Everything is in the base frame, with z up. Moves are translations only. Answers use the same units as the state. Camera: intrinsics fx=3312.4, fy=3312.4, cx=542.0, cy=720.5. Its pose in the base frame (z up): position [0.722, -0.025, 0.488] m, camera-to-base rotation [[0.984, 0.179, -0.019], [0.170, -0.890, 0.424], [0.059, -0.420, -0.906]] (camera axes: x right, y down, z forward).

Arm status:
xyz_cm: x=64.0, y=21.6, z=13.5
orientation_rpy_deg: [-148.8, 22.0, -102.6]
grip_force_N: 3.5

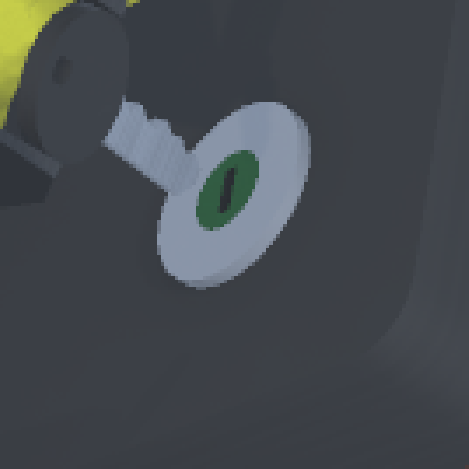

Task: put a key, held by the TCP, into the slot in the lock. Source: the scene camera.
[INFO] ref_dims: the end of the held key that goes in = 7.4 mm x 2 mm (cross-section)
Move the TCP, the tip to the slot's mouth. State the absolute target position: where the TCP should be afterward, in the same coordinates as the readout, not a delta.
x=64.0, y=23.7, z=10.1
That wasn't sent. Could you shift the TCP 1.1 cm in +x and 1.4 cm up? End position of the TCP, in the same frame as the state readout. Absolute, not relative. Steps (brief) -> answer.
Now at x=64.0, y=21.6, z=13.5
Move by x=1.1, y=0.0, z=1.4
x: 64.0 + 1.1 = 65.1
y: 21.6 + 0.0 = 21.6
z: 13.5 + 1.4 = 14.9
Answer: x=65.1, y=21.6, z=14.9
